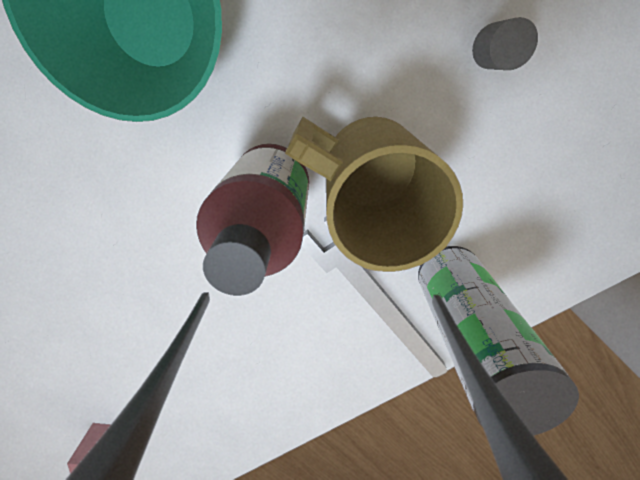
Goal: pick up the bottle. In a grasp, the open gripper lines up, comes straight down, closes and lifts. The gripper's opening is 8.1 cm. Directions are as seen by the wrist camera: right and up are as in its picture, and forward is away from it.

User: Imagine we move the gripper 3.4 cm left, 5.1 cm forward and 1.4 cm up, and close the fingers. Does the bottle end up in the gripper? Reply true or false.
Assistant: true

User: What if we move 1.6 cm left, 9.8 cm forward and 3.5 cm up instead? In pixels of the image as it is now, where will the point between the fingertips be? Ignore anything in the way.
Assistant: [295, 218]

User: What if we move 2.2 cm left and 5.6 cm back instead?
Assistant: [213, 341]

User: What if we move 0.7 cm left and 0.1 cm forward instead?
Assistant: [301, 296]

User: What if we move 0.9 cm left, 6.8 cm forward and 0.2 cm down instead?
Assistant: [304, 281]

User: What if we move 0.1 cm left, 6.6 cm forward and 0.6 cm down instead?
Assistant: [318, 288]

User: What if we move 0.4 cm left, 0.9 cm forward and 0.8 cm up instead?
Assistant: [310, 273]

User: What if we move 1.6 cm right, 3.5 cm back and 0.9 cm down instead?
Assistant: [380, 352]

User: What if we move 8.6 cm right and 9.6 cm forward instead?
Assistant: [456, 272]
